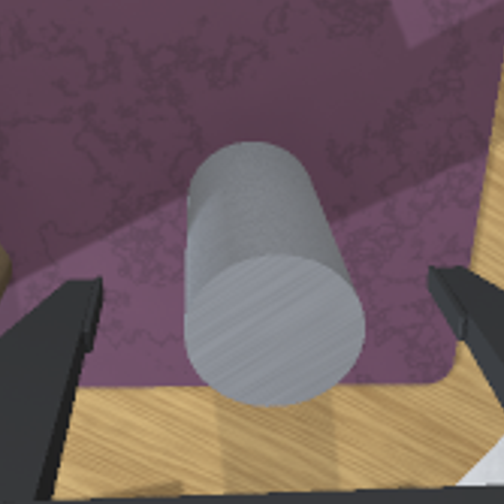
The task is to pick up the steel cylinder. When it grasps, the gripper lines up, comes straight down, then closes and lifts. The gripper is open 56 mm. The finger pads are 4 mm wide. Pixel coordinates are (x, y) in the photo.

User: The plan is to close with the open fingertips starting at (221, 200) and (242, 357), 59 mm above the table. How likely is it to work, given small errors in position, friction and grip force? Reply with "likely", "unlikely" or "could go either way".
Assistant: could go either way
